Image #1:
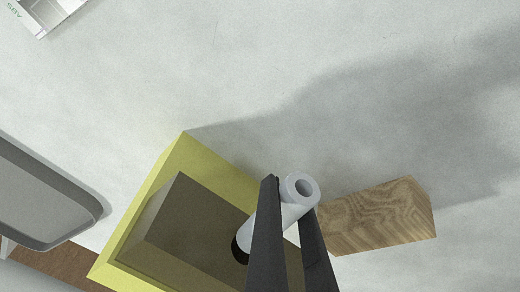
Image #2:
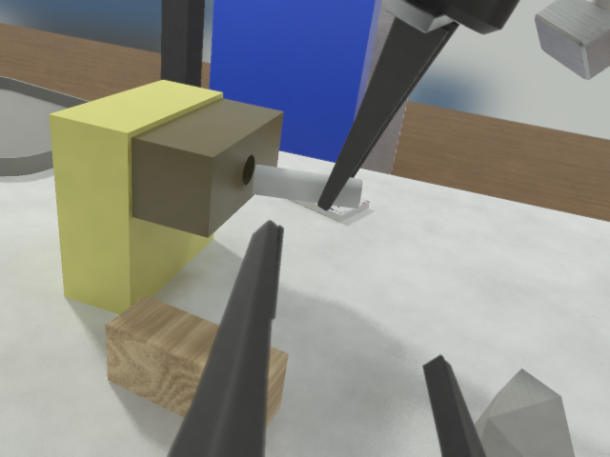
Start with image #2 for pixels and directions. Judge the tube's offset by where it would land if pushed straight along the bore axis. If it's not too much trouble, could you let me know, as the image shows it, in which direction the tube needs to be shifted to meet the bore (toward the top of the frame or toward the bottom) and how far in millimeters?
Toward the top of the frame, 4 mm

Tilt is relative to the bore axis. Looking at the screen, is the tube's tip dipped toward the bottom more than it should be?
Yes

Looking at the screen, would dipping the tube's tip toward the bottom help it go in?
No

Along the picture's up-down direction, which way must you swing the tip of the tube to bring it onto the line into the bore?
Upward

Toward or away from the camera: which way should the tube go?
Toward the camera

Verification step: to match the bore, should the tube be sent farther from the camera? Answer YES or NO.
NO

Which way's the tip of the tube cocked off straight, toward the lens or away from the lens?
Toward

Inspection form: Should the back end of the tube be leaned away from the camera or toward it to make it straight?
The back end should be leaned 13° toward the camera.
